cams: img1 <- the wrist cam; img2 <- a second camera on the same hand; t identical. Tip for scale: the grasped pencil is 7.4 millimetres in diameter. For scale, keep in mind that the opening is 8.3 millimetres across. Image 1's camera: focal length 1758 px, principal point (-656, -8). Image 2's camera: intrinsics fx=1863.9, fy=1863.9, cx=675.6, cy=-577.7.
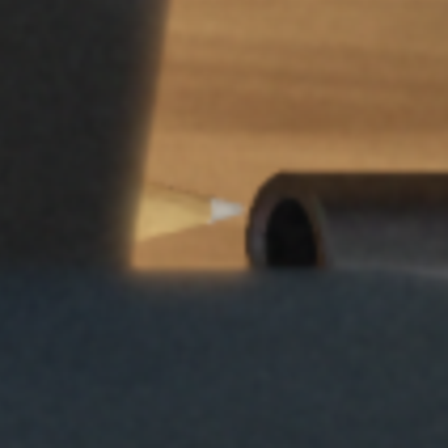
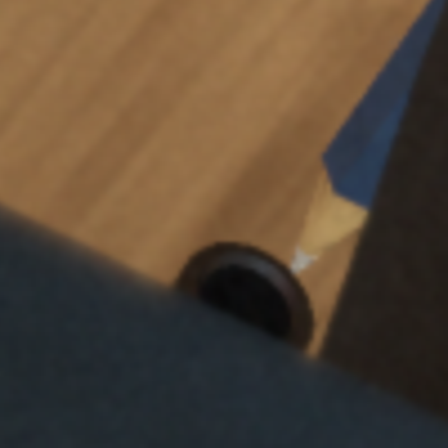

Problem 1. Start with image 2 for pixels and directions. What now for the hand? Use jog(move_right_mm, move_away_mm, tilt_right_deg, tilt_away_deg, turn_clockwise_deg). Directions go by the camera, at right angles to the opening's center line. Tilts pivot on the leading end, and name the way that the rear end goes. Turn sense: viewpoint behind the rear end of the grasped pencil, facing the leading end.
jog(-1.5, -3.4, 0, 0, 0)
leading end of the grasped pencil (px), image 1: (240, 209)
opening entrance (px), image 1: (283, 251)
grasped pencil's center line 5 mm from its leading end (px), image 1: (177, 209)
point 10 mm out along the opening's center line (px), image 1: (155, 251)
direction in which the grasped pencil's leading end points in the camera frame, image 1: [1.00, 0.00, 0.00]
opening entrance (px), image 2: (250, 302)
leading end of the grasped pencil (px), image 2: (294, 269)
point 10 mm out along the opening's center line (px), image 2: (309, 217)
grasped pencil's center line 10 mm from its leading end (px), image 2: (353, 185)
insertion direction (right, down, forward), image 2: [-0.54, 0.80, 0.25]
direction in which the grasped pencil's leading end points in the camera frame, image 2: [-0.54, 0.80, 0.25]
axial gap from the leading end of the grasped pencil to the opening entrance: 2.3 mm
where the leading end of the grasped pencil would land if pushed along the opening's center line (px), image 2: (281, 287)
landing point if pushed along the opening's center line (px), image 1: (269, 209)
